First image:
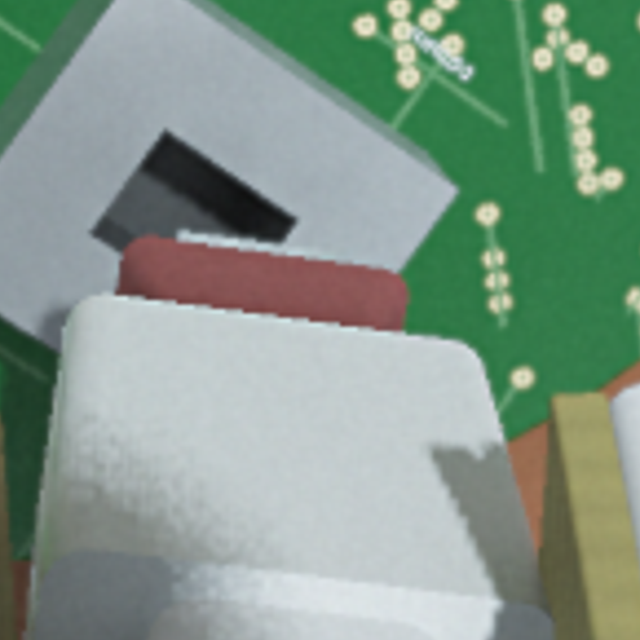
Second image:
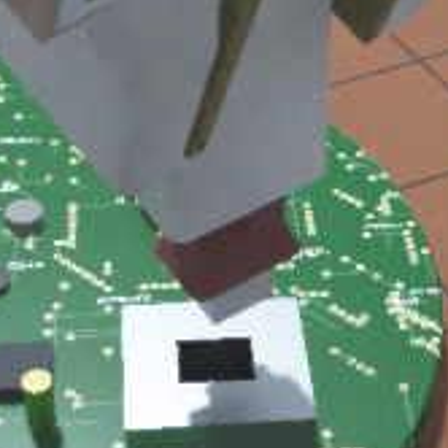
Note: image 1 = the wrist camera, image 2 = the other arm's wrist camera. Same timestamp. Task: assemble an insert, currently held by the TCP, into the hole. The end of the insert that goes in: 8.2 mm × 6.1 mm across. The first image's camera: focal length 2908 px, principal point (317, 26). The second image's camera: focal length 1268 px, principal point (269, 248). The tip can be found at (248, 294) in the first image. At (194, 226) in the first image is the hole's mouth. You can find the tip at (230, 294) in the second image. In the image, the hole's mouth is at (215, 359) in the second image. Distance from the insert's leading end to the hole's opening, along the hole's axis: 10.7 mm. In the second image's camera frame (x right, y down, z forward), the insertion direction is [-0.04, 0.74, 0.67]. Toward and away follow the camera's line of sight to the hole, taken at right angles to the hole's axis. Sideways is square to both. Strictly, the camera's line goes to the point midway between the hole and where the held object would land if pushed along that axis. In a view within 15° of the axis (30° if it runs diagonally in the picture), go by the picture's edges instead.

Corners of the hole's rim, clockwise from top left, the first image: (164, 128), (300, 220), (224, 323), (88, 233)
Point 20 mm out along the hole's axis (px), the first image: (245, 333)
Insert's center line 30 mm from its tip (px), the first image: (268, 537)
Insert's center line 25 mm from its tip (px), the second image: (222, 139)
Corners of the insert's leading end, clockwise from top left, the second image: (188, 293), (245, 264), (272, 296), (215, 326)
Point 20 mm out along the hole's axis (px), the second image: (217, 236)
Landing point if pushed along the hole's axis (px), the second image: (229, 357)
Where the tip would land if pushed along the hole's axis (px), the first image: (220, 240)
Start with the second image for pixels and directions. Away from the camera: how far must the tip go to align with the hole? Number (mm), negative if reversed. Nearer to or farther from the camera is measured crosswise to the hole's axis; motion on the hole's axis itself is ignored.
0
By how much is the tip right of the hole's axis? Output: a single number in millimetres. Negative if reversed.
2
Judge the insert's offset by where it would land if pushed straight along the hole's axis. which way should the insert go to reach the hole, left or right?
left
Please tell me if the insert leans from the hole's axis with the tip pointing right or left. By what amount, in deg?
Right, 2.8 degrees
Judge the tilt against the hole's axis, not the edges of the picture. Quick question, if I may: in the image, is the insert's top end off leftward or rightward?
It is off 2.8° leftward.
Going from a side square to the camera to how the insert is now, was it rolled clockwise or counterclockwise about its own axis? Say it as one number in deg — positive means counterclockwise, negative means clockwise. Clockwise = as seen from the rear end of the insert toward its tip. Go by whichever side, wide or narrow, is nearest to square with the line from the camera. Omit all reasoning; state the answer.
30.0
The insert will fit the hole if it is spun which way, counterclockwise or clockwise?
clockwise
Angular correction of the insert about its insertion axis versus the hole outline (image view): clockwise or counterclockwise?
clockwise
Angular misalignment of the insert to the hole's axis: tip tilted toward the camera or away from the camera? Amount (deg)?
Away, 6.8 degrees
